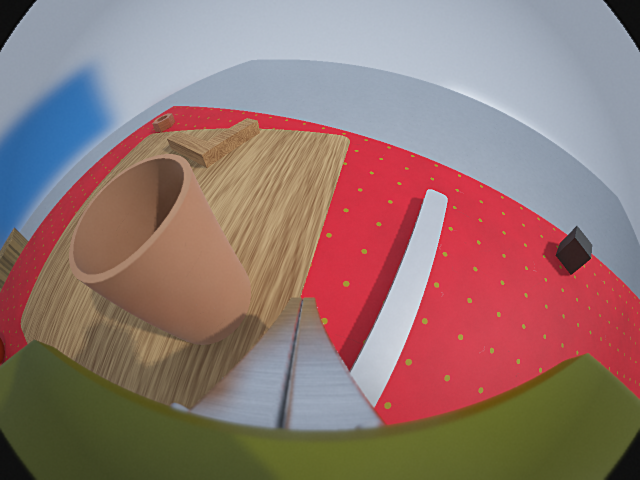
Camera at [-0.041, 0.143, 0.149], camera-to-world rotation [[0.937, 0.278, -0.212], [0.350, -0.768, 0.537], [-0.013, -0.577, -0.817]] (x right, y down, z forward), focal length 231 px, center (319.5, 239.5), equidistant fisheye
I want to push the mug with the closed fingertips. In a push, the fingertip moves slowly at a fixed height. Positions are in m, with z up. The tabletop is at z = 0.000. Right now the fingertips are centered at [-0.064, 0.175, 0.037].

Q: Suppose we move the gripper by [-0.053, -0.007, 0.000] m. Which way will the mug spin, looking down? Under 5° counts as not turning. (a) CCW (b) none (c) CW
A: b

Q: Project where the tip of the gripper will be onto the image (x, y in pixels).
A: [213, 283]

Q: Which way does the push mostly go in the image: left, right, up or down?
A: left

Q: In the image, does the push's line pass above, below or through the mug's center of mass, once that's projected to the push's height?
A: Through it
